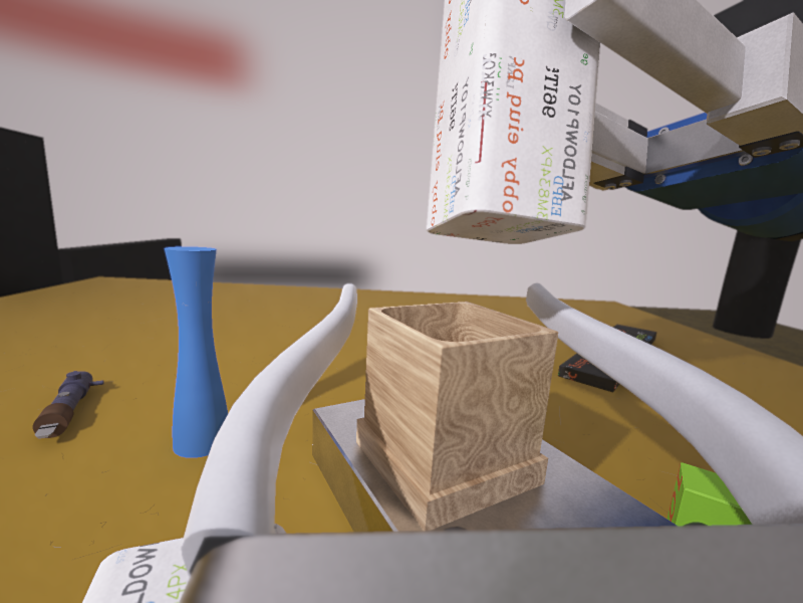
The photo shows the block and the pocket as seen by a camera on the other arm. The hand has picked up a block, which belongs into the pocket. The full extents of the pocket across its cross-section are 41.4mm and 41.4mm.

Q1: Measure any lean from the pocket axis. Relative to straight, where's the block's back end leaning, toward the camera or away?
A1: It's leaning away from the camera.
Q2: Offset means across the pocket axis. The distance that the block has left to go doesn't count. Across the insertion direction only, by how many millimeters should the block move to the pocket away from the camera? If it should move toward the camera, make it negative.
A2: -3.0 mm
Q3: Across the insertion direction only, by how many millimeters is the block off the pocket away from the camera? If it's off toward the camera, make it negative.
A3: +3.0 mm
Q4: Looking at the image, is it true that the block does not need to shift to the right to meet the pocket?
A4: Yes
